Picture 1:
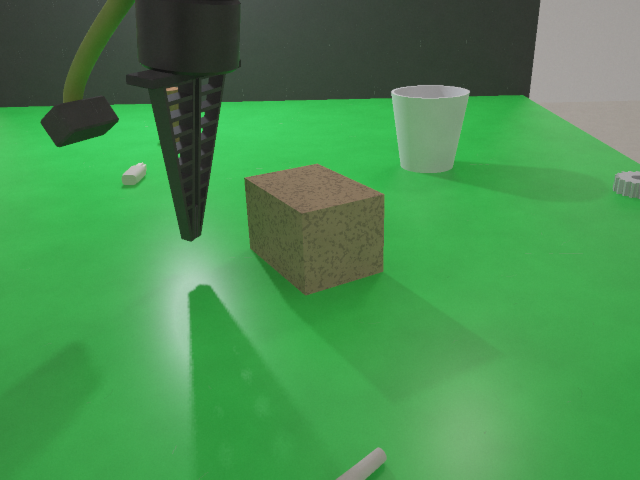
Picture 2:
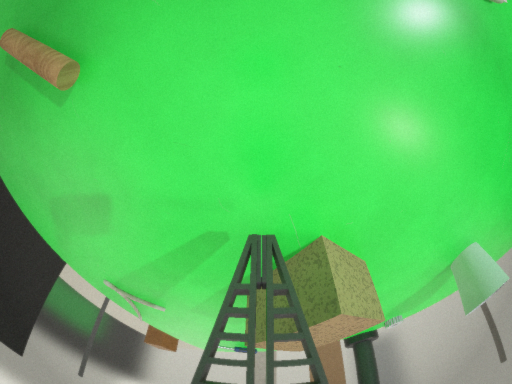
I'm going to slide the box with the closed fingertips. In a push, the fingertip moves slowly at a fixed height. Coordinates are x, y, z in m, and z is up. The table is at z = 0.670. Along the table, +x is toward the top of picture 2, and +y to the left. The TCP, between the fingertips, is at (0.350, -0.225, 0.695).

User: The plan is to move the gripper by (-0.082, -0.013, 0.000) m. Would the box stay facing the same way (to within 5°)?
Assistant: No.

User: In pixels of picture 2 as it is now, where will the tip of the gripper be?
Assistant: (274, 301)

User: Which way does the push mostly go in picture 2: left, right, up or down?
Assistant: down

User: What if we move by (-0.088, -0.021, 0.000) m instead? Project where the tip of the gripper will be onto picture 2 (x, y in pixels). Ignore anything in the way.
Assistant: (284, 304)

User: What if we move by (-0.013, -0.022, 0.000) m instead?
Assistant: (298, 253)

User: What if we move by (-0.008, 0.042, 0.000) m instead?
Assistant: (190, 245)

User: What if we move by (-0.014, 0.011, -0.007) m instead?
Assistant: (242, 246)

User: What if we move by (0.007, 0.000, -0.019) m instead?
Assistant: (262, 206)

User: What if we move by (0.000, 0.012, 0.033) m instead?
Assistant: (232, 293)
